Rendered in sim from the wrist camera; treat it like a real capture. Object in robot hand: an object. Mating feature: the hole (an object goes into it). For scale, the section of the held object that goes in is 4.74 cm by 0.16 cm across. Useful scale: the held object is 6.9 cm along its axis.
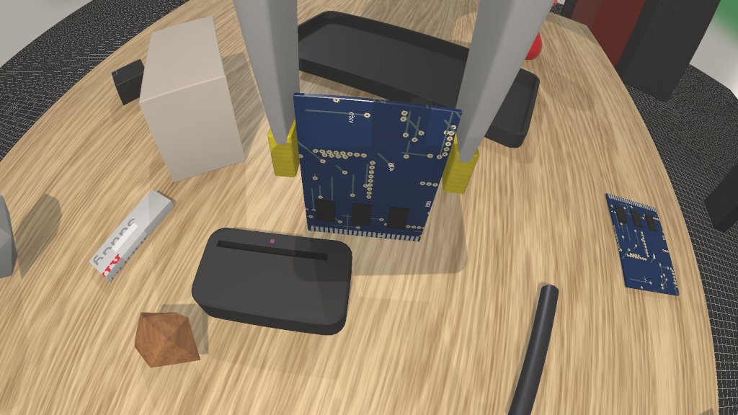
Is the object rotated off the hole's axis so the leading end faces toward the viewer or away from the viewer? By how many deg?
1° away
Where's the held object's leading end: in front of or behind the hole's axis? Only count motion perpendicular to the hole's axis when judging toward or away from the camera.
Behind
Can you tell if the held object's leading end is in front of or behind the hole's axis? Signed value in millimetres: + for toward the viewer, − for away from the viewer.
-1.4
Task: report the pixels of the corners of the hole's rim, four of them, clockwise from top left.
(218, 240), (327, 253), (326, 260), (216, 246)
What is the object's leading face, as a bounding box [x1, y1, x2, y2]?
[309, 227, 418, 241]
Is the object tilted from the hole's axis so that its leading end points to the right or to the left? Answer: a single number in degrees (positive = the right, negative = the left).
0
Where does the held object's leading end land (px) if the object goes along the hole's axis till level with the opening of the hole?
(363, 237)
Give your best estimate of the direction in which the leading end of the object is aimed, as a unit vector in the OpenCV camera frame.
[-0.07, 0.60, 0.80]
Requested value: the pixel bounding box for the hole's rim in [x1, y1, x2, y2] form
[216, 240, 327, 260]
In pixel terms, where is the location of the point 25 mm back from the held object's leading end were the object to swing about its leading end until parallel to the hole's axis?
(367, 197)
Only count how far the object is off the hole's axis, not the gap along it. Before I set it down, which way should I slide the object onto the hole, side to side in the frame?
Left
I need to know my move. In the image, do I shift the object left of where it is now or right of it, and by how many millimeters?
Left of it, 40.1 mm
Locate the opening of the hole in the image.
(270, 250)
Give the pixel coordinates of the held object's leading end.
(363, 235)
